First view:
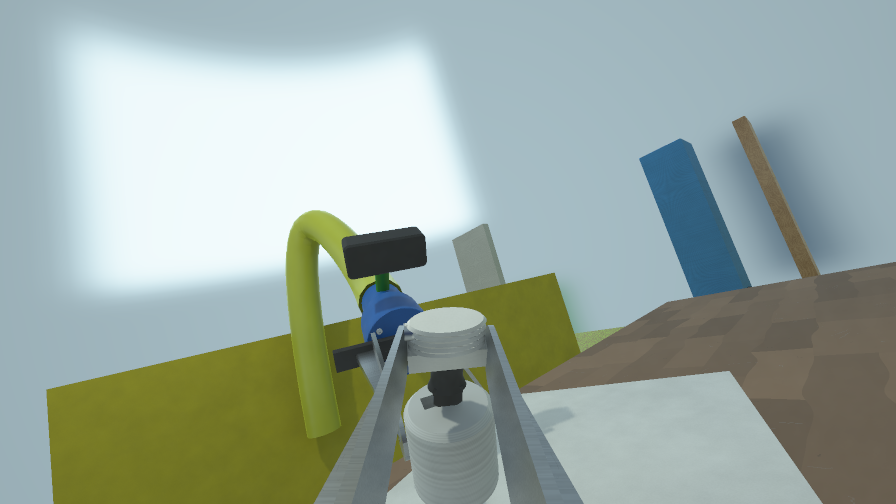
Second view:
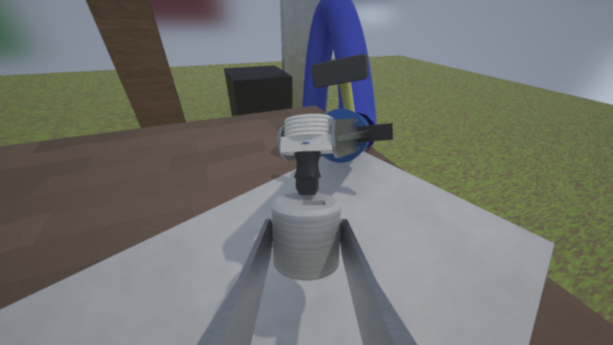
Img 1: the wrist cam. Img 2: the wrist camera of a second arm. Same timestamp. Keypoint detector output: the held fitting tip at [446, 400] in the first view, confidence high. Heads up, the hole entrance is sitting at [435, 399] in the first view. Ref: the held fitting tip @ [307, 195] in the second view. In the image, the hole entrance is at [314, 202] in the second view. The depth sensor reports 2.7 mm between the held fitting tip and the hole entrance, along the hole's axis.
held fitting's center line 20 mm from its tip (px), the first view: [446, 370]
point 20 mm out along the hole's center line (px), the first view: [430, 362]
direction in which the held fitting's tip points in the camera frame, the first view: [0.00, 0.86, 0.51]
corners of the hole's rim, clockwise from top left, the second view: [302, 200], [324, 200], [325, 204], [302, 204]
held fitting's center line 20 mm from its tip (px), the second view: [307, 162]
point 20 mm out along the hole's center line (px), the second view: [314, 168]
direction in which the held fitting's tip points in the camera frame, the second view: [0.00, 0.99, -0.10]
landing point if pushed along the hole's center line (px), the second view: [307, 199]
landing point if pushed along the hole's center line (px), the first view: [447, 405]
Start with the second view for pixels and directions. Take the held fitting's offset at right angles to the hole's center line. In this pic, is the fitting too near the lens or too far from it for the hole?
Too far
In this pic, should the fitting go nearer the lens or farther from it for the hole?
Nearer
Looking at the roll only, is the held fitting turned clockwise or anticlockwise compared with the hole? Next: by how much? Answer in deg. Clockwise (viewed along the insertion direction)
13.2 degrees clockwise
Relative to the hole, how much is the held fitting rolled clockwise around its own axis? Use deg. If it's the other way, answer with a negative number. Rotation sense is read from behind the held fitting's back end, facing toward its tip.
13.2
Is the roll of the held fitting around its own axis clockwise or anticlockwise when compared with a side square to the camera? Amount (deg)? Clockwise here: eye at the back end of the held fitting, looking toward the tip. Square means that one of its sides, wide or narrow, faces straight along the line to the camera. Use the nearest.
12.7 degrees clockwise
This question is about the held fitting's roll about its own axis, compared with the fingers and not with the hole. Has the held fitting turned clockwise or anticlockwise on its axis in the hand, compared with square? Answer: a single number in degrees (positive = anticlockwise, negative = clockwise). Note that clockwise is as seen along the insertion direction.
6.5
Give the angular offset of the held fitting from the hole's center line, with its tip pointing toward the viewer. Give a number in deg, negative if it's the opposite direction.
17.0
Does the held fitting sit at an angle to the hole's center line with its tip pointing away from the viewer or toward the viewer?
toward
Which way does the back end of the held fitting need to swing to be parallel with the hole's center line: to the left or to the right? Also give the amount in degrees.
0.4 degrees right
